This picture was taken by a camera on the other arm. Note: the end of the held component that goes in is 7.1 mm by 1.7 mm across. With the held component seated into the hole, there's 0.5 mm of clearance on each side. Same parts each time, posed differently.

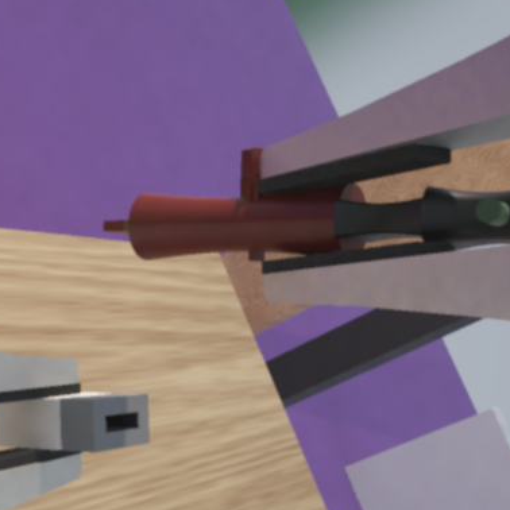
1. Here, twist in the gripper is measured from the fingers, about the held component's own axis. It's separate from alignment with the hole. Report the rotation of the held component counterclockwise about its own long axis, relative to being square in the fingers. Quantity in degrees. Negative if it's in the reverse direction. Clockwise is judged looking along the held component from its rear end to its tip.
0
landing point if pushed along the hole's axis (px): (113, 228)

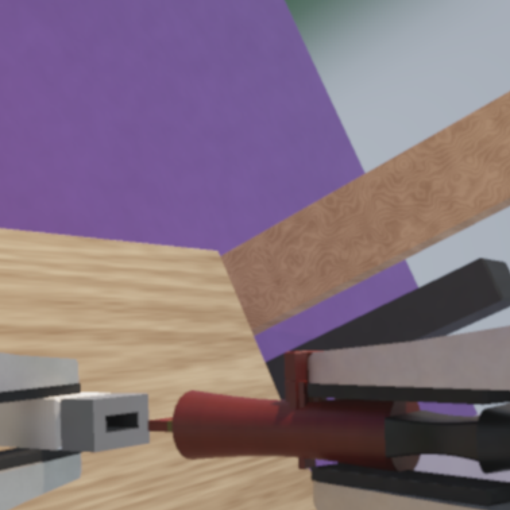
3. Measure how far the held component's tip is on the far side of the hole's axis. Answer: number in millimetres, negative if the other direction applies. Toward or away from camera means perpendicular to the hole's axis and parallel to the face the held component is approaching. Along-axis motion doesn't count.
0.0
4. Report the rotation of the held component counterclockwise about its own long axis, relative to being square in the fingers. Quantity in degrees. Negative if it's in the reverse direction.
0
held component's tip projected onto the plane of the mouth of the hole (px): (122, 422)

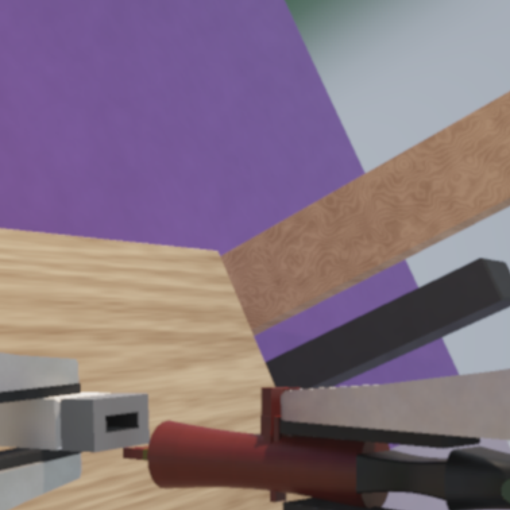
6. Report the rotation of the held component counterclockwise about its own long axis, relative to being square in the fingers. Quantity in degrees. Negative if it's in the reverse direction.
-4
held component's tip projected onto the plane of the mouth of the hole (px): (121, 451)

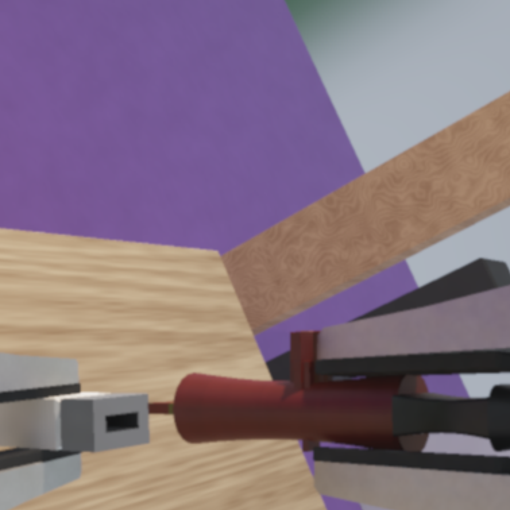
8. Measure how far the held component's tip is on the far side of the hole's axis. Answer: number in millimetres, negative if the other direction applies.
-2.8
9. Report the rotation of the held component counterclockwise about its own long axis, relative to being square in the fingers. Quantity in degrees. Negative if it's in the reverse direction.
5
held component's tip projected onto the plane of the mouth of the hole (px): (111, 406)

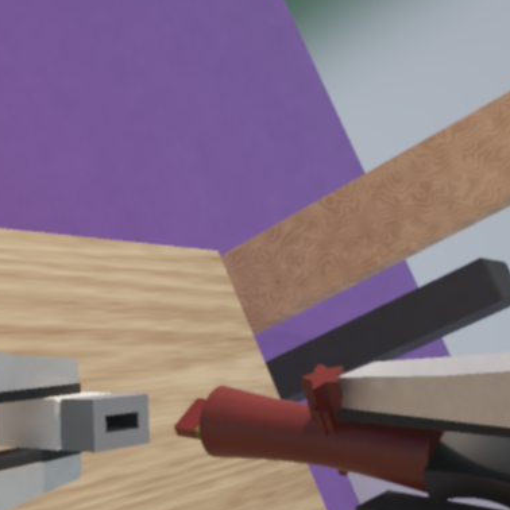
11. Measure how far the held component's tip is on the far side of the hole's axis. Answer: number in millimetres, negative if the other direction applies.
-0.4
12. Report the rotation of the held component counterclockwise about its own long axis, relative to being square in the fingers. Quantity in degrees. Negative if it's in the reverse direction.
21
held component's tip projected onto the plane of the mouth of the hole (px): (121, 414)

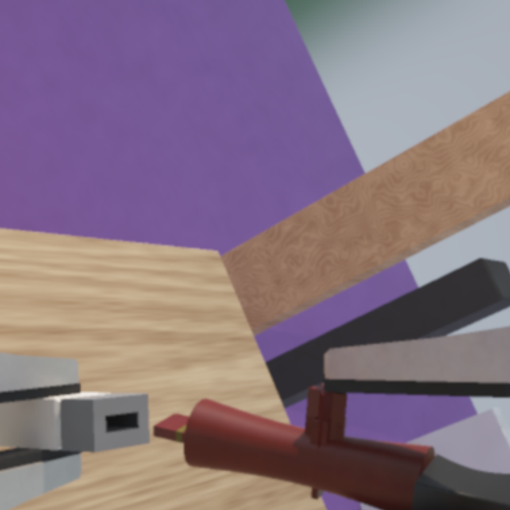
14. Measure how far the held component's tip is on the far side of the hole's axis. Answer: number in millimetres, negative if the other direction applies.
0.1
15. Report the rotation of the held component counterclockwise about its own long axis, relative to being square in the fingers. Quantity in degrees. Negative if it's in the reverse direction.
11
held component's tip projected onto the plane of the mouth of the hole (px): (122, 422)

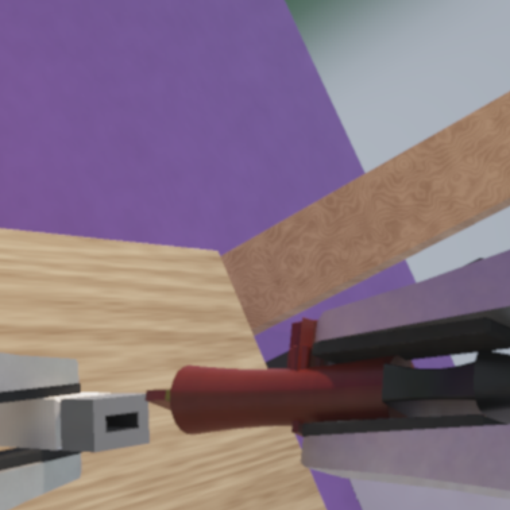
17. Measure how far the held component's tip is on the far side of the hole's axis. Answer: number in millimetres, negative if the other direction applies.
-0.3
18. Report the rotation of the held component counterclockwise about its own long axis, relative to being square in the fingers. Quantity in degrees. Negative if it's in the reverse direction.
0
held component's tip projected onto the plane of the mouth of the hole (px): (121, 400)

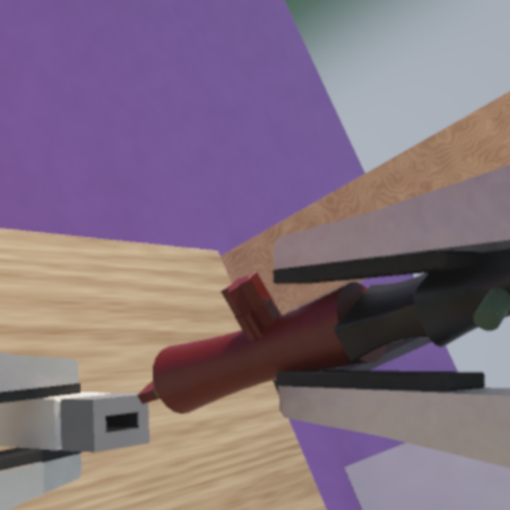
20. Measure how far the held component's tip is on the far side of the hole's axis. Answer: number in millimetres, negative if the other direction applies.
-0.4
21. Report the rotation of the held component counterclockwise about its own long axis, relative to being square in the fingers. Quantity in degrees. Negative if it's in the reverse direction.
28
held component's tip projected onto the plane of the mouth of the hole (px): (121, 387)
